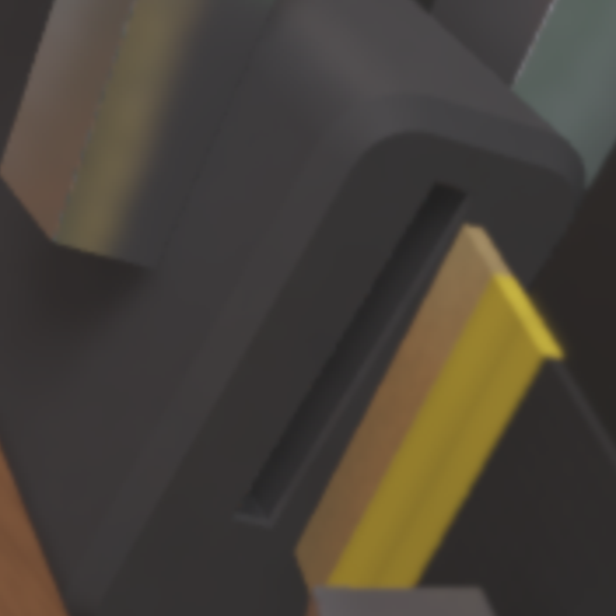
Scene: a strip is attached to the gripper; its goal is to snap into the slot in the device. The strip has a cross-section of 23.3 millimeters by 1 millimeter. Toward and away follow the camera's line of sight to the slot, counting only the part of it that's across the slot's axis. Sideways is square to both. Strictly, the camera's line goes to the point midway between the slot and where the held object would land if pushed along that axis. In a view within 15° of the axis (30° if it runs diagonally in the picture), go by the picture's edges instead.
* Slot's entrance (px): (349, 362)
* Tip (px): (383, 399)
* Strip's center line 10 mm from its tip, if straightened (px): (476, 528)
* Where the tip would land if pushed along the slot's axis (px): (322, 315)

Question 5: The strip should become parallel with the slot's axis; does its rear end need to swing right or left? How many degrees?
8 degrees right

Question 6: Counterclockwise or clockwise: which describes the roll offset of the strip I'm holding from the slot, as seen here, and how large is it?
Counterclockwise, 8°.

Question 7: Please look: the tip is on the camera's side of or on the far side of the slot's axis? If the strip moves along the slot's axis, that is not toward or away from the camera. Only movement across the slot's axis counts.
Camera's side
